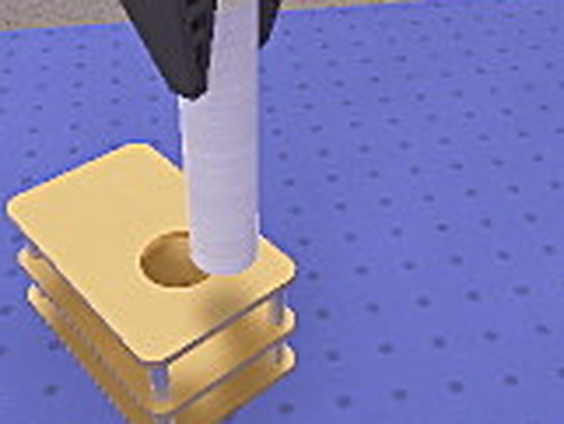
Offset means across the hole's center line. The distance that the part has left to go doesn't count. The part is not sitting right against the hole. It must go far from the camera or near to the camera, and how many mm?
Far from the camera, by 10.3 mm.
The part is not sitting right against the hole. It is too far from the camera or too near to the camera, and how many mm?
Too near to the camera, by 10.3 mm.
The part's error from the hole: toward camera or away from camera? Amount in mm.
Toward camera, 10.3 mm.
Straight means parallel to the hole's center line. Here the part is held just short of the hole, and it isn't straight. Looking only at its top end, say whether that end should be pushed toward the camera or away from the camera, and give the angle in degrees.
Away from the camera, 3°
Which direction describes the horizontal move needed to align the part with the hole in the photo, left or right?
Left
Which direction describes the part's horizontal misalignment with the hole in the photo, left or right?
Right
